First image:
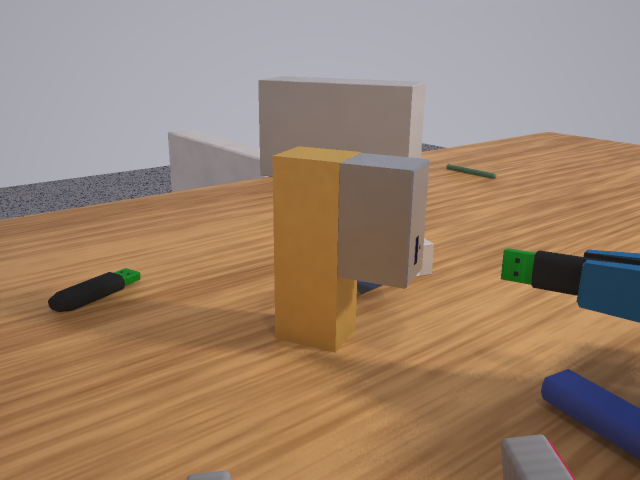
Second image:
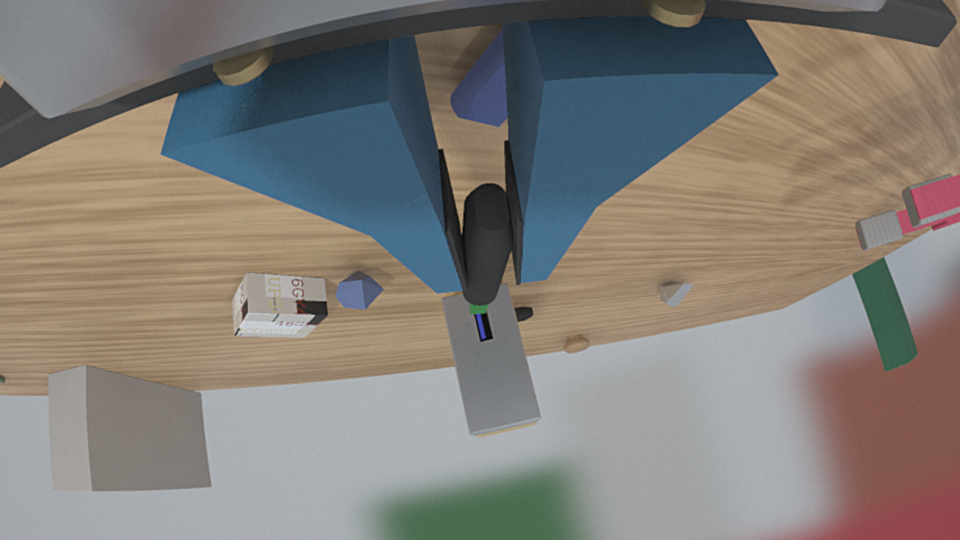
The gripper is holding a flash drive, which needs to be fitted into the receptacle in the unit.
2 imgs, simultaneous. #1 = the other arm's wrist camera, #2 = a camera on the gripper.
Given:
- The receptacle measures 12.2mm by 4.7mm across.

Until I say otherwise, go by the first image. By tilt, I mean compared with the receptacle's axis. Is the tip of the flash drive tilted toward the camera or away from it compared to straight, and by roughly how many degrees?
Away from the camera, 7.1°
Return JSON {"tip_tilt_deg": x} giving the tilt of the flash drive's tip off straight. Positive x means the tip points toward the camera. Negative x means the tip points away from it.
{"tip_tilt_deg": -7.1}
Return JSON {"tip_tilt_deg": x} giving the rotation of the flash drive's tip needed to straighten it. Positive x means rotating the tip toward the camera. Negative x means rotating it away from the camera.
{"tip_tilt_deg": 7.1}
